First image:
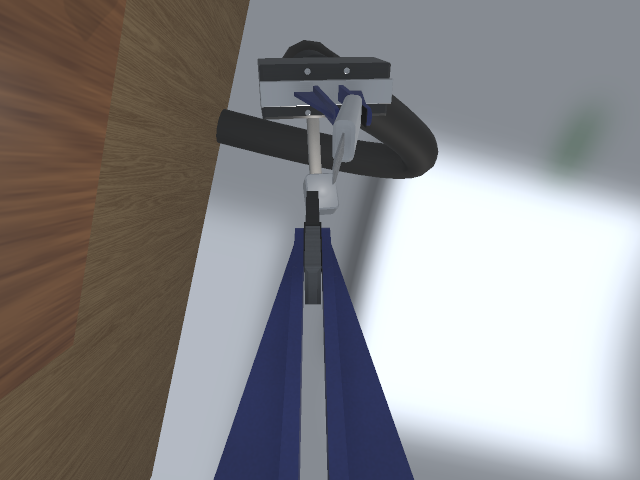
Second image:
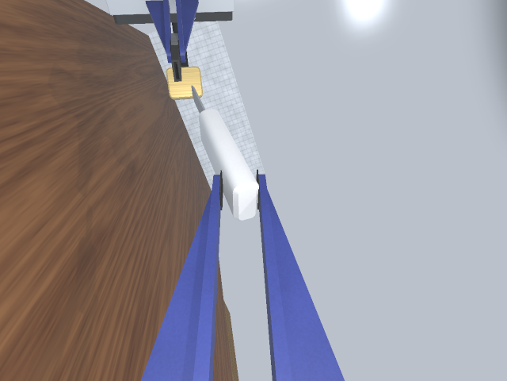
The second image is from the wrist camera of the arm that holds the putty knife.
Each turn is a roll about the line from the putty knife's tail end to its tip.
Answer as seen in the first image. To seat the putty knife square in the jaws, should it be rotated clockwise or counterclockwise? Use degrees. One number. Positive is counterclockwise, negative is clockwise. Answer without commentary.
0
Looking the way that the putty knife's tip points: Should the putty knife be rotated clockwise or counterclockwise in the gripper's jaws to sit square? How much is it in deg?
0°
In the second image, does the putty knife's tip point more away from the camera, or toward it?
Away
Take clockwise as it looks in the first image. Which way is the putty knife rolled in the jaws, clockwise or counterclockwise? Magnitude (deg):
0°
